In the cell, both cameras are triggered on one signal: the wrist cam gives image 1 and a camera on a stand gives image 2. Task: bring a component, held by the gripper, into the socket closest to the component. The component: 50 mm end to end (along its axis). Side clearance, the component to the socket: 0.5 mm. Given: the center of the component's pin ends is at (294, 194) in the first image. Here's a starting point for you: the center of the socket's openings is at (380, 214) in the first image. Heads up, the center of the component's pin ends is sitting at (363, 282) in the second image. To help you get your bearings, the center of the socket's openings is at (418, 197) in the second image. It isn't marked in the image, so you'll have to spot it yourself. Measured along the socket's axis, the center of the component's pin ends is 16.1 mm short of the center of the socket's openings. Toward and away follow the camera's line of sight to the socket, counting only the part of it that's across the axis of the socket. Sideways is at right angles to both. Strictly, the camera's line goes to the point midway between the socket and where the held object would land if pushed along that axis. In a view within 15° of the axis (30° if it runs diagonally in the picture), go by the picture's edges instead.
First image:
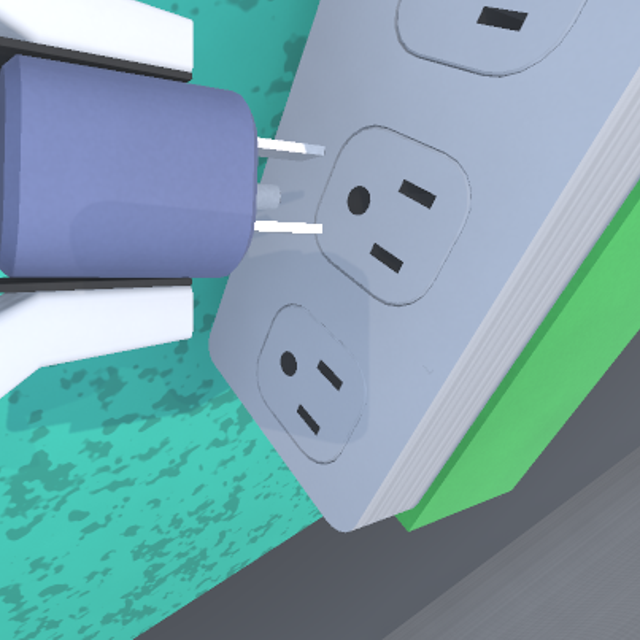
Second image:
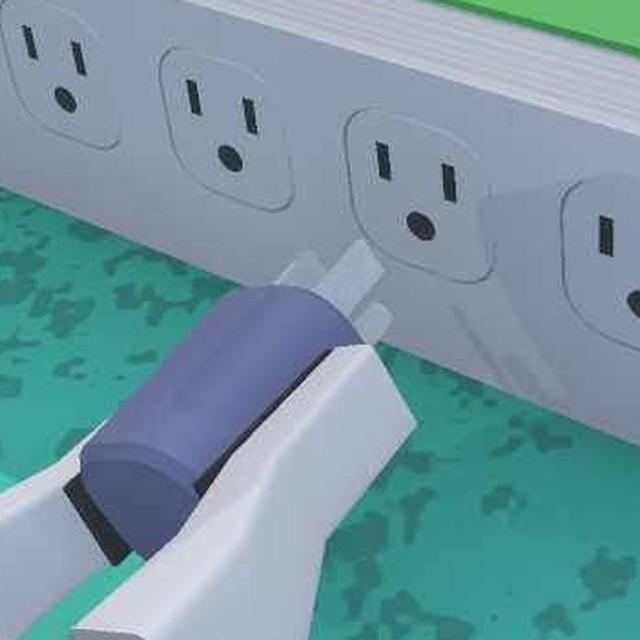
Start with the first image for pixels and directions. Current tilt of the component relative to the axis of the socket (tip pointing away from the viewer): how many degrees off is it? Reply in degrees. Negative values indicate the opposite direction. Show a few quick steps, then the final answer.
If it were straight, the component would be seen about 49° from end-on
It's seen about 54° from end-on
Its tail end leans 54 - 49 = 5° away from the viewer, so its tip points toward the viewer
So: -5
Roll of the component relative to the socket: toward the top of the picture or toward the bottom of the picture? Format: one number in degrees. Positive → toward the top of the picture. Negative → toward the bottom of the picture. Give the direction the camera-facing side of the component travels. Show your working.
Across its tip, its midline runs from (293, 234) to (295, 154)
Matched to the socket, that would run from (282, 230) to (307, 156)
So it's rolled about 29° toward the top of the picture
So: +29
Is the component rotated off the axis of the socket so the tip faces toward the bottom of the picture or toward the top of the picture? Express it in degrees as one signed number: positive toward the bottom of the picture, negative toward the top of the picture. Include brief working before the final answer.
Tip at (294, 194)
30 mm back along its center line: (133, 181)
If it were straight, that would be at (140, 184)
The difference has a component of 3.3 px toward the top of the picture
At about 6.64 px/mm, that's 3.3 / 6.64 = 0.5 mm
Its tail end leans asin(0.5 / 30) = 1° that way, so its tip points toward the bottom of the picture
So: +1
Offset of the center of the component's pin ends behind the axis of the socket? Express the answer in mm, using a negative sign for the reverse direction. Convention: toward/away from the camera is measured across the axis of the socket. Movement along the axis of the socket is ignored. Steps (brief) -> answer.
The first image: tip at (294, 194), socket at (380, 214)
The second image: tip at (363, 282), socket at (418, 197)
Let g be the gap along the axis, d the offset away from the first image's camera, and s the offset downward in the first image
s ≈ -2.6 mm
In the first image it looks 14.5 mm out along the axis: 0.64 g + 0.77 d + 0.01 s = 14.5
In the second image it looks 3.6 mm across the axis (down is positive): 0.88 d + 0.48 s = 3.6
Solving: g = 16.1 mm, d = 5.5 mm
So: +5.5
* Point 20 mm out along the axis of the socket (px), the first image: (297, 210)
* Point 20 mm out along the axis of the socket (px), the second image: (346, 267)
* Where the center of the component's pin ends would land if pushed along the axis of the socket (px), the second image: (419, 226)
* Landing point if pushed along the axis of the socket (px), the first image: (358, 198)
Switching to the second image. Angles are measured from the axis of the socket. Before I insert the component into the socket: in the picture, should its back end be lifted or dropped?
Lifted
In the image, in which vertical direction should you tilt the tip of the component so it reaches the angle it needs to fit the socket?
Down
